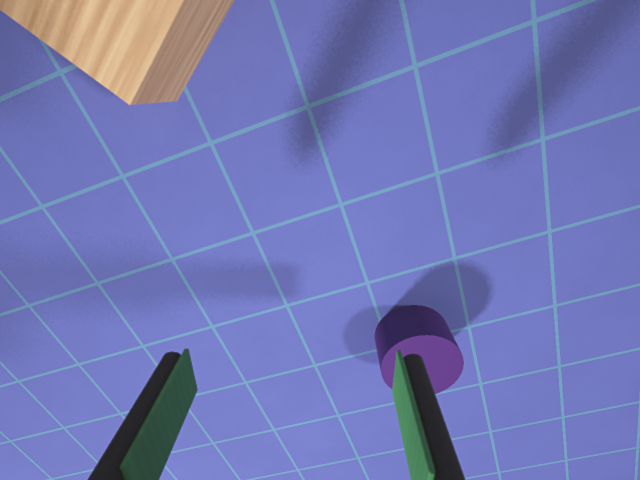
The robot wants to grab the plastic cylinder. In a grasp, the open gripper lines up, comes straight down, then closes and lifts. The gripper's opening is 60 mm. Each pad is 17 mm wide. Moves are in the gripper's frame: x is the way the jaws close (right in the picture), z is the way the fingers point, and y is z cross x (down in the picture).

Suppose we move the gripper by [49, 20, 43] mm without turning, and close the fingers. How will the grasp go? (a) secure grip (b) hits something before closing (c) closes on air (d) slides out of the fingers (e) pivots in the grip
a
